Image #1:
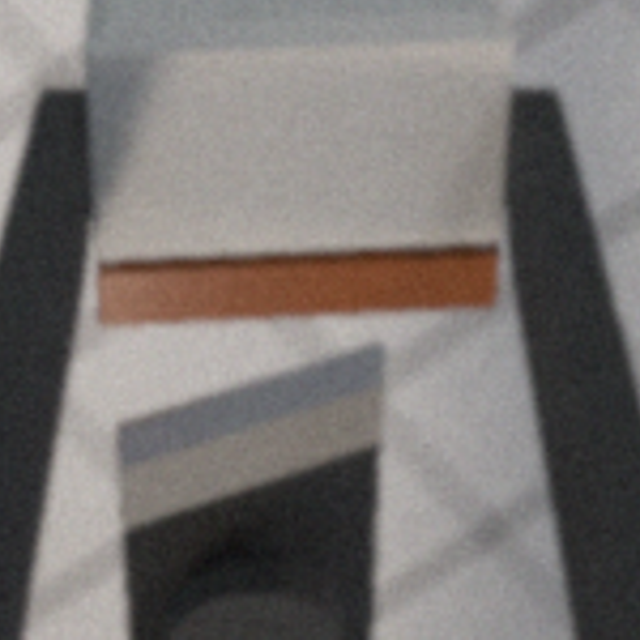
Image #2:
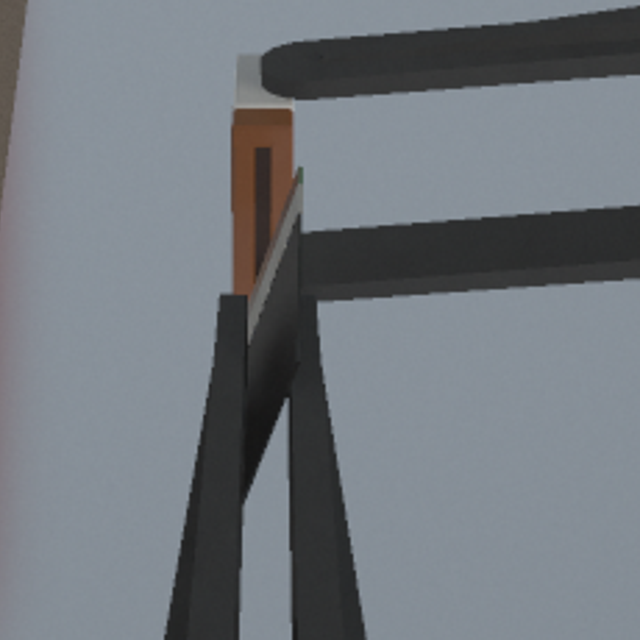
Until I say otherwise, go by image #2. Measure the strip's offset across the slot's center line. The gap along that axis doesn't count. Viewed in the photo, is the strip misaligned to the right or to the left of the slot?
Right

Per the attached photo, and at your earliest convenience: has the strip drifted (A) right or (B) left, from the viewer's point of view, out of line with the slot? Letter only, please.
A

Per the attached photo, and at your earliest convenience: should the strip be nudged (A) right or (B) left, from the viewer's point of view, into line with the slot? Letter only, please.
B

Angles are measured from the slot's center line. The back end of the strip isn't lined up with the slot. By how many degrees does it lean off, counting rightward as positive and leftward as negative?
-2°

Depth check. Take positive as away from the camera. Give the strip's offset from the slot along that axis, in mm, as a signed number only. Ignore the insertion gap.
-3.1

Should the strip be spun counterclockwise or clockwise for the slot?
Counterclockwise

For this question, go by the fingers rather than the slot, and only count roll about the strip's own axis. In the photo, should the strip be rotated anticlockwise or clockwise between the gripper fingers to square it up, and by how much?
It should be rotated 17° anticlockwise between the fingers.

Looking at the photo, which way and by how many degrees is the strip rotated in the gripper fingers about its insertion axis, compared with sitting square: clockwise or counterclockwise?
clockwise, 17°
